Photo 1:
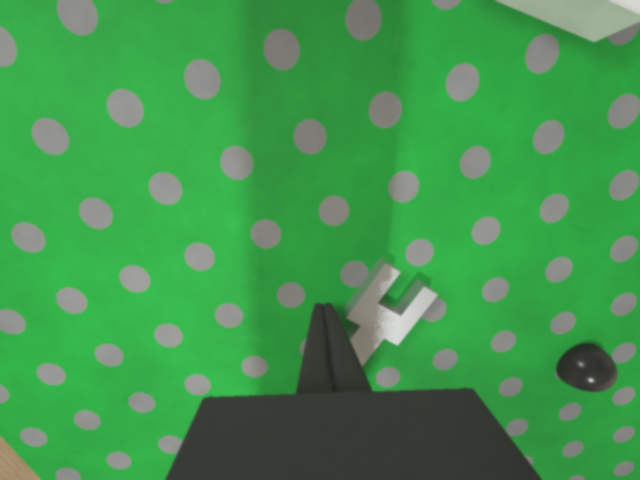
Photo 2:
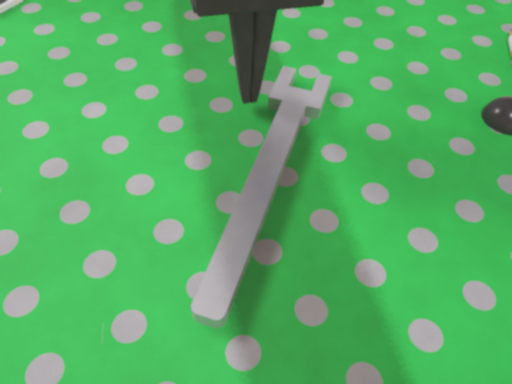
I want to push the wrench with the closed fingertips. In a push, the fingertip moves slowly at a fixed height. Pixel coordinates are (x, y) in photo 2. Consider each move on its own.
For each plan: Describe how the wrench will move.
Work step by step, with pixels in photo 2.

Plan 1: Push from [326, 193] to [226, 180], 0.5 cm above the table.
Center of mass: [271, 160]
Looking along the push, its line passes 2.6 cm left of the center of mass.
Pushing on the left turns it clockwise.
Answer: It slides, and turns clockwise by about 20° (seen from above).

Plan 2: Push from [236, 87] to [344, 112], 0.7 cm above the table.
Center of mass: [271, 160]
Looking along the push, its line passes 7.3 cm left of the center of mass.
Pushing on the left turns it clockwise.
Answer: It slides, and turns clockwise by about 30° (seen from above).

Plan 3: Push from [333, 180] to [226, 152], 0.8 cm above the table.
Center of mass: [271, 160]
Looking along the push, its line passes 0.6 cm left of the center of mass.
Pushing on the left turns it clockwise.
Answer: It slides, and turns clockwise by about 25° (seen from above).

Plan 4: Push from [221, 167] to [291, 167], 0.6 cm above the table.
Center of mass: [271, 160]
Looking along the push, its line passes 0.8 cm right of the center of mass.
Pushing on the right turns it counterclockwise.
Answer: It slides, and turns counterclockwise by about 15° (seen from above).

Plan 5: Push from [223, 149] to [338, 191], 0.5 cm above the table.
Center of mass: [271, 160]
Looking along the push, its line passes 0.6 cm right of the center of mass.
Pushing on the right turns it counterclockwise.
Answer: It slides, and turns counterclockwise by about 30° (seen from above).
